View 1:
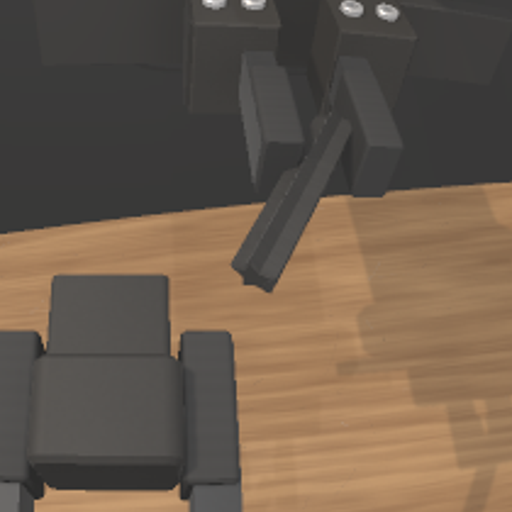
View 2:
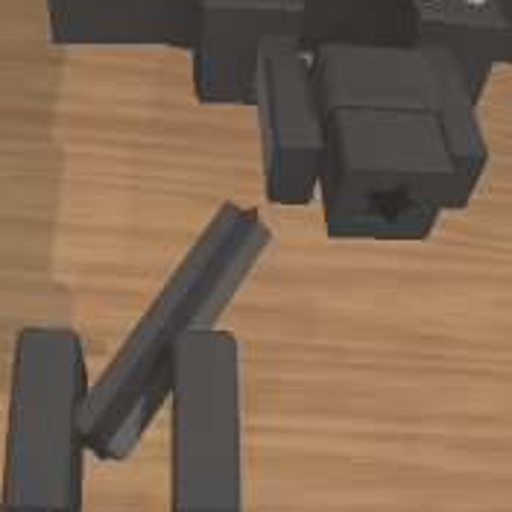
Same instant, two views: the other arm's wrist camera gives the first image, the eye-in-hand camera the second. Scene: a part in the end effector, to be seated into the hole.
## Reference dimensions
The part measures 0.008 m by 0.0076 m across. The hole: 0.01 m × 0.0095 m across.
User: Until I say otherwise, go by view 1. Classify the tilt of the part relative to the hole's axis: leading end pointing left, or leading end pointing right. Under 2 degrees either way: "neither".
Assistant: Left
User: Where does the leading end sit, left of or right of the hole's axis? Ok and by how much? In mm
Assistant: 21.4 mm right
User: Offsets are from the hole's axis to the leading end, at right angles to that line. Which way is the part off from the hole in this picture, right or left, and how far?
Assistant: Right, 21.4 mm
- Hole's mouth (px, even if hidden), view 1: (112, 301)
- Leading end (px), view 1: (253, 278)
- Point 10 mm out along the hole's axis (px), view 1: (114, 246)
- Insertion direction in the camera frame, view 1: [0.00, 0.87, -0.49]
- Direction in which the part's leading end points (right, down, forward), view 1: [-0.50, 0.76, -0.41]
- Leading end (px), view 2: (247, 219)
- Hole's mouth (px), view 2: (389, 206)
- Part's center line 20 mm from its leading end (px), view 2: (175, 325)
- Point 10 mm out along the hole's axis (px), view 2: (400, 262)
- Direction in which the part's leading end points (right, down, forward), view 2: [0.50, -0.72, 0.49]
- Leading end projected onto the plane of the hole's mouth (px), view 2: (246, 199)
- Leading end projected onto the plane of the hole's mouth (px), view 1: (255, 299)
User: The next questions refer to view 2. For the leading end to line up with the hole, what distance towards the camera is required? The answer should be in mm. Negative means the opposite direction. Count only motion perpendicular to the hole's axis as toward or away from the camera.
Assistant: -6.1
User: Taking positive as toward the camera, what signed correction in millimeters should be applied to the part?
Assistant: -6.1 mm
